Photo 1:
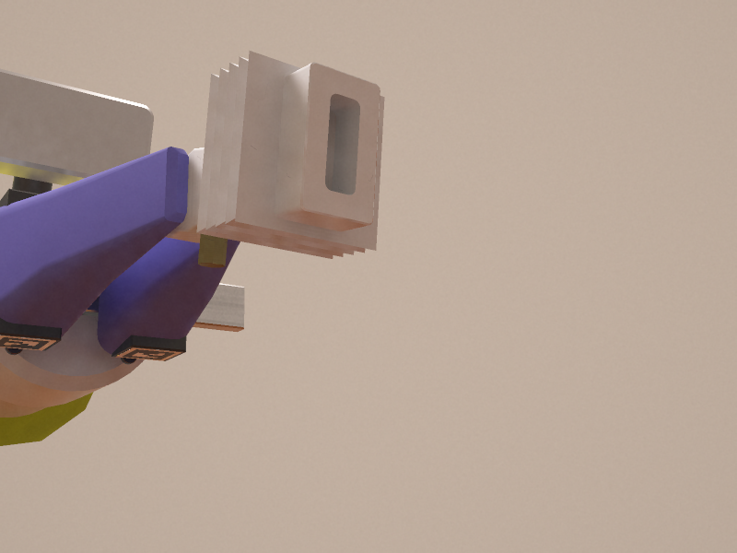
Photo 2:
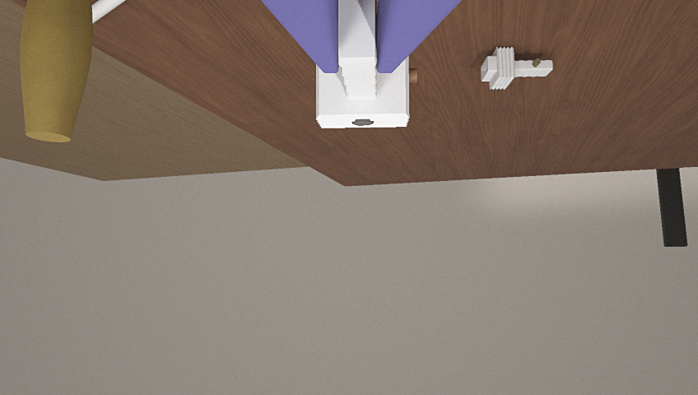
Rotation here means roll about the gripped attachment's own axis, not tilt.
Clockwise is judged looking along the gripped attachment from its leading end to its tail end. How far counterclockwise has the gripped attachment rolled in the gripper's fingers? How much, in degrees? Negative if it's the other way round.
0
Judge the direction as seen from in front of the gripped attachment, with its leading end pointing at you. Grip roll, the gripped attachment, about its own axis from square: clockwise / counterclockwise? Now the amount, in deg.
0°
